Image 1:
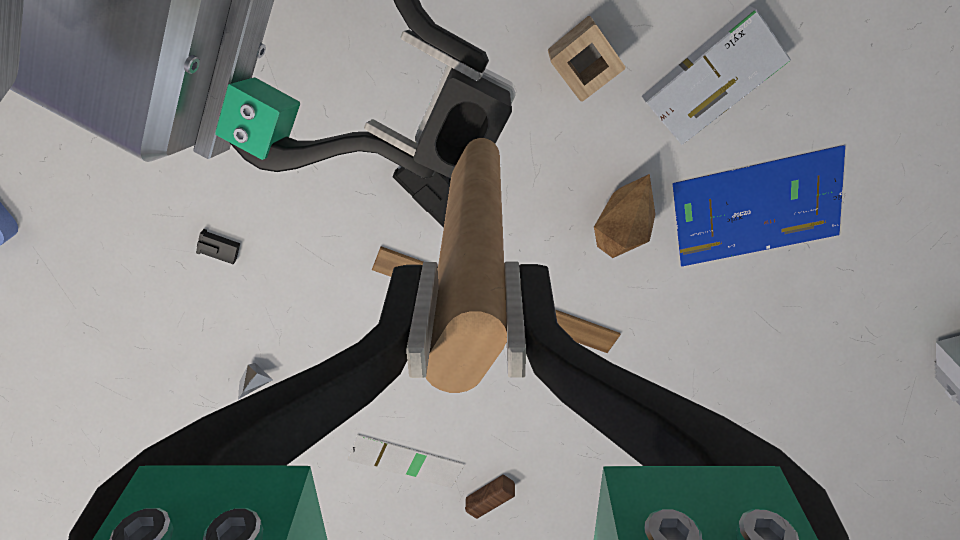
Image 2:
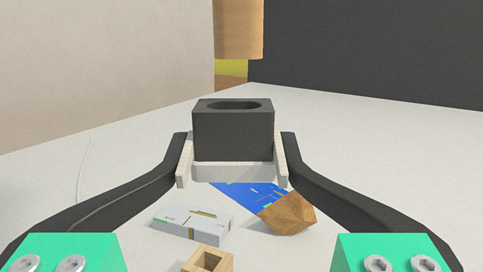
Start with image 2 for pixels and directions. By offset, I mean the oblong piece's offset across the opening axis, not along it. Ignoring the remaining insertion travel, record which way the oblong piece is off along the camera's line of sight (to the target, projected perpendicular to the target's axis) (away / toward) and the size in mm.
Away, 5.3 mm
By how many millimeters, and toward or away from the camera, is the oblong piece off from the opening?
5.3 mm away from the camera.
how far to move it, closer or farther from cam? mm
closer, 5.3 mm
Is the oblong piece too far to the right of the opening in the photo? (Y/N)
Y
